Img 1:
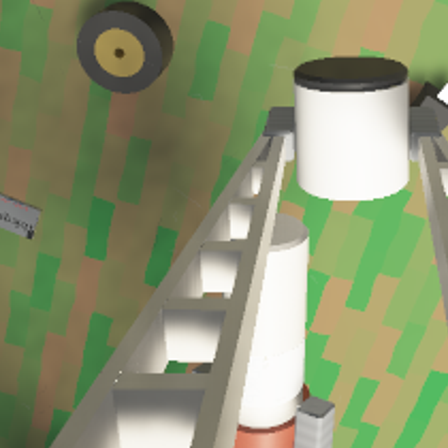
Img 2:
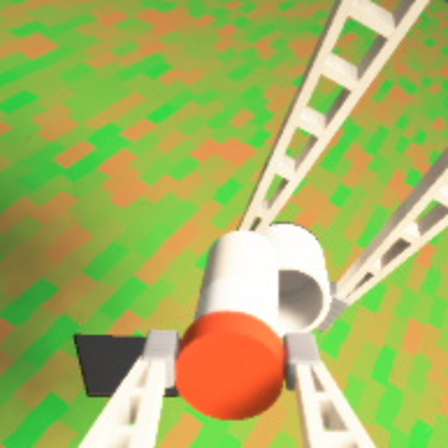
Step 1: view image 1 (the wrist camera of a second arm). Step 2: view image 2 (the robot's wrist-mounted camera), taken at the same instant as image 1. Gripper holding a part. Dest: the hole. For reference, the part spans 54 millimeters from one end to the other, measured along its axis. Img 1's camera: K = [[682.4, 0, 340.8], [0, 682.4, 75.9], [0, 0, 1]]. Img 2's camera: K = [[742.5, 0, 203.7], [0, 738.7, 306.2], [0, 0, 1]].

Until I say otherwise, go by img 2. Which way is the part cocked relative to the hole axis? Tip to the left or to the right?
right
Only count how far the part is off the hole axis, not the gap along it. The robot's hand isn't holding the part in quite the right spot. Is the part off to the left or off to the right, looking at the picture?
It's off to the left.
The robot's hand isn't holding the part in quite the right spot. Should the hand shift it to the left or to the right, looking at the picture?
It should shift it to the right.
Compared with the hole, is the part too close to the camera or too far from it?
Too close
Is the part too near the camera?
Yes
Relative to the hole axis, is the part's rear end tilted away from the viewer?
no
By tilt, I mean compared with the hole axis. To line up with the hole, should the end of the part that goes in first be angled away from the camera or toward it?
toward
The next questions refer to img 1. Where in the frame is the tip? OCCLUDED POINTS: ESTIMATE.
[266, 228]
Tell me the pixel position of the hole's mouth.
[352, 179]
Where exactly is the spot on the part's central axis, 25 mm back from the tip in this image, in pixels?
[264, 325]
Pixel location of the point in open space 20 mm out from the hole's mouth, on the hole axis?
[354, 255]
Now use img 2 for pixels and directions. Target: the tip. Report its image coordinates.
[242, 261]
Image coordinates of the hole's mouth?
[285, 302]
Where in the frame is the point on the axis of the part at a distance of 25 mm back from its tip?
[236, 308]
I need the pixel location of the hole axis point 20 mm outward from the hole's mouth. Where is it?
[288, 341]
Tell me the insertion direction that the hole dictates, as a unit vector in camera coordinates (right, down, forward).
[0.04, -0.54, 0.84]
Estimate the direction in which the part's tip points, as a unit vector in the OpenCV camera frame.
[0.10, -0.52, 0.85]
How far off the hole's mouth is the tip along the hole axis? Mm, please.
8 mm
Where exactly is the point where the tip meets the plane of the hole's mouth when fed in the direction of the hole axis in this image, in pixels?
[242, 248]
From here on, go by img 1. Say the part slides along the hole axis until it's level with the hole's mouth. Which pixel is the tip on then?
[264, 196]
